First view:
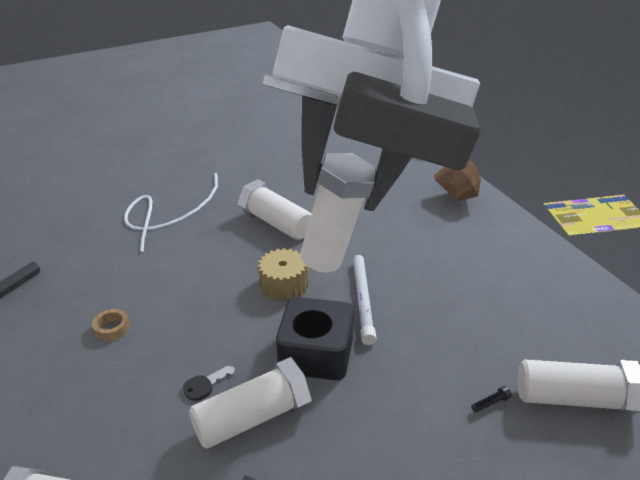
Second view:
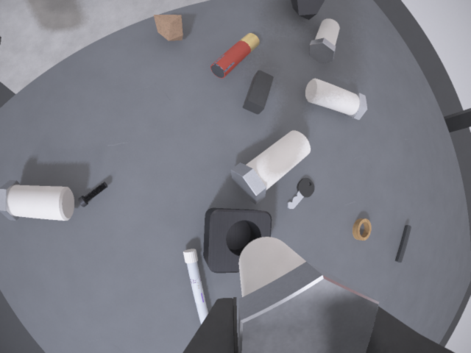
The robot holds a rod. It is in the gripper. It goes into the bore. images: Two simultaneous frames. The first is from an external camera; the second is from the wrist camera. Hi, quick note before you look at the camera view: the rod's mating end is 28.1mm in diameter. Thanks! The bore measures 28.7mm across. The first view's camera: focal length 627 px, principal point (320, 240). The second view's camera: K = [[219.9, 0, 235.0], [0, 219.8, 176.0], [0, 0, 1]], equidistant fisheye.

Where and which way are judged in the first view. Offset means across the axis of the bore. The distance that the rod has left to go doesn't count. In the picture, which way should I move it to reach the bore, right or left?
left

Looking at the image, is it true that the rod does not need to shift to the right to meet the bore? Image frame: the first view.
Yes

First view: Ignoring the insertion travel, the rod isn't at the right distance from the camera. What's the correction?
Bring it closer to the camera.

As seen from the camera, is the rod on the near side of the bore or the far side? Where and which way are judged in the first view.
far

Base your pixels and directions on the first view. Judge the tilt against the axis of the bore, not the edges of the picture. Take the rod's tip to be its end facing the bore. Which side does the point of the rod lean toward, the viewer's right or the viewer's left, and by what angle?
The viewer's left, 15°

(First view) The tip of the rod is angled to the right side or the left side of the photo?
It is angled to the left side.

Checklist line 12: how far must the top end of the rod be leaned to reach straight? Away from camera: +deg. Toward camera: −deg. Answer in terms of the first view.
2°

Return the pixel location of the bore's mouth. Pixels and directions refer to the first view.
(312, 323)

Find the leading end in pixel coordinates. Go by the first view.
(320, 260)

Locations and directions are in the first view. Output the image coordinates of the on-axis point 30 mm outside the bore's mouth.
(311, 292)

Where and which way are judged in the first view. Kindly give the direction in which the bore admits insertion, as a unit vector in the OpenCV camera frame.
[0.02, 0.80, 0.60]

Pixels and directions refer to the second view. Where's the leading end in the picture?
(265, 261)

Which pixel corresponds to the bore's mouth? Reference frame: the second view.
(244, 238)

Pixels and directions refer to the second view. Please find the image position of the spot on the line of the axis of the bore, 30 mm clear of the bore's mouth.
(258, 245)

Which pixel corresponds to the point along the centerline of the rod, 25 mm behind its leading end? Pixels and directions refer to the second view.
(274, 278)

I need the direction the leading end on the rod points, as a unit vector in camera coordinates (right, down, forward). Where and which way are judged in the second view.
[-0.01, 0.10, 1.00]

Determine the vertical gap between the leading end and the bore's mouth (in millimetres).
56

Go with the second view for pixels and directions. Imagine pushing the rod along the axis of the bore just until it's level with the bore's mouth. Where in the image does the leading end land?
(236, 243)

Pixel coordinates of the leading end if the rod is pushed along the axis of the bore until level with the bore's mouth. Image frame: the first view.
(321, 321)
